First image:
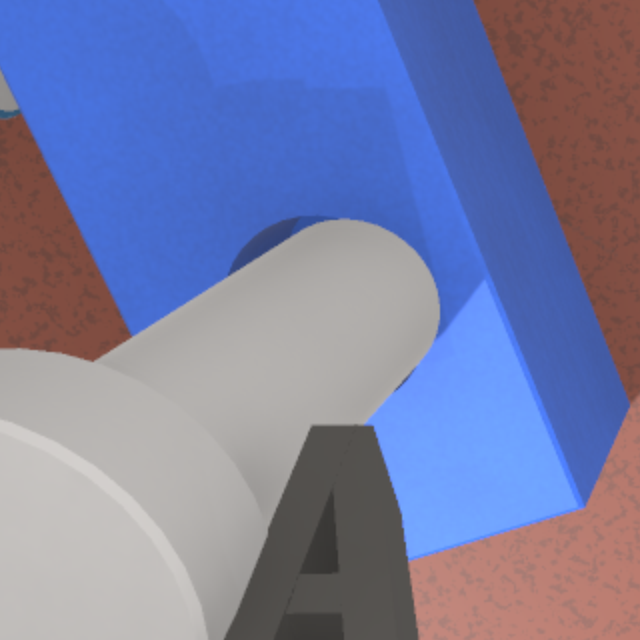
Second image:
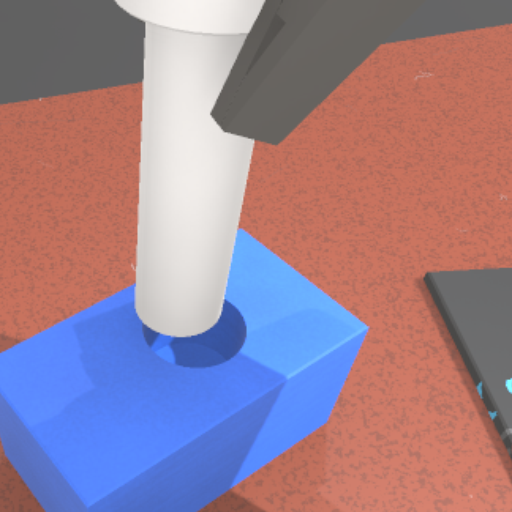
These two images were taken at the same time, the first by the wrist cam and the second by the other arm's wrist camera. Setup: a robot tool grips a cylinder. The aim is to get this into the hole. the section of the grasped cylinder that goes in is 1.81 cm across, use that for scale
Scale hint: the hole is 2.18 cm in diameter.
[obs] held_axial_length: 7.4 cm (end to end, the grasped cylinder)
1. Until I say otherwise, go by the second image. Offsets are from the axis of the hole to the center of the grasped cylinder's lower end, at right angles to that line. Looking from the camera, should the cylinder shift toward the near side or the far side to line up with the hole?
Near side
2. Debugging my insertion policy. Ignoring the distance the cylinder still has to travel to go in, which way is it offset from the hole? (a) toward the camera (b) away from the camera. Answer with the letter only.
b
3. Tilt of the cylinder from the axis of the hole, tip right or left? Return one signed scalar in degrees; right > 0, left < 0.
-1
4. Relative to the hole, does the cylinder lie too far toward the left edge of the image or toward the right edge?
It lies too far toward the left edge.
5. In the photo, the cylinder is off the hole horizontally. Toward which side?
The left side
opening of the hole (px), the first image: (325, 315)
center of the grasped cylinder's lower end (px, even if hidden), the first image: (359, 298)
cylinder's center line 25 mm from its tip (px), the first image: (270, 373)
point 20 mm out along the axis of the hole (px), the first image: (253, 370)
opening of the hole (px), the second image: (194, 327)
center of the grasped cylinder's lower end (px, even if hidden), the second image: (177, 311)
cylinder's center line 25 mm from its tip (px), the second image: (188, 214)
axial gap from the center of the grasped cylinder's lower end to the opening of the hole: 1 mm
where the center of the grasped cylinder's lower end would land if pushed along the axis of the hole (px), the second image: (177, 315)
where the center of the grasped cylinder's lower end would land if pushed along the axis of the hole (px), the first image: (363, 295)
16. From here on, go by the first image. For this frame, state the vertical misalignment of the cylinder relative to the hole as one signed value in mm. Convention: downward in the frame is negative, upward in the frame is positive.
+2 mm
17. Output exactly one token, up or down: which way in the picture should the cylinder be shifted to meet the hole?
down
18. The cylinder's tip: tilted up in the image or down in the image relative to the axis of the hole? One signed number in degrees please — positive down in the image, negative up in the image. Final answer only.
-1
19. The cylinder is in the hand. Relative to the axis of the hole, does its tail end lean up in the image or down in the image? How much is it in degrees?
1° down
